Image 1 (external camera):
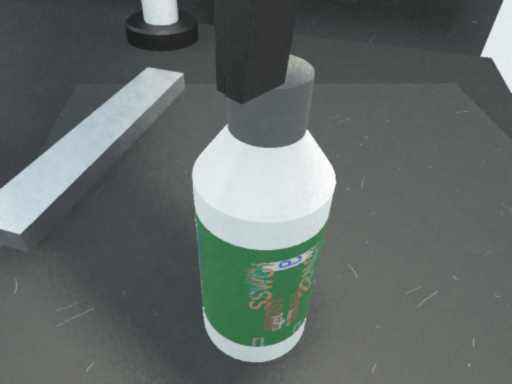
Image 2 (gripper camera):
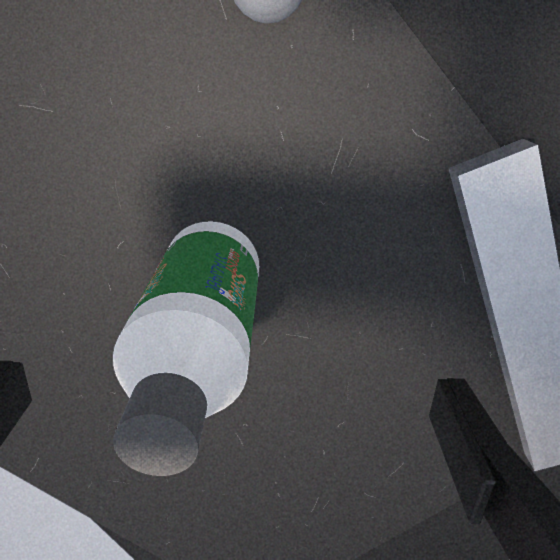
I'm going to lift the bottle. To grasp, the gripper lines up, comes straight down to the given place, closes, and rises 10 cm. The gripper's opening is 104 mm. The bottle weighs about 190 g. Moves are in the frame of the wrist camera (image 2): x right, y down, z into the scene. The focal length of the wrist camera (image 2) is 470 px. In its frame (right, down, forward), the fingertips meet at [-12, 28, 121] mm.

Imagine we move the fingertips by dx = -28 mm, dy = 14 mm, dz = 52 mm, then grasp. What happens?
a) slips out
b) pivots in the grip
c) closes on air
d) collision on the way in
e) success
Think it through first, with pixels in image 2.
Open fingertips: [28, 388] and [311, 399]
Their height above the table: 117 mm
Way in: clear.
The fingers overlap it by 22 mm from their tips.
Width at the pads: 27 mm
Once gripped, the pads press on it head-on.
Weight: about 190 g
Center of mass: [196, 317], 3 mm horizontally from the middle of where it's gripped
The pads can hold that.
Answer: e
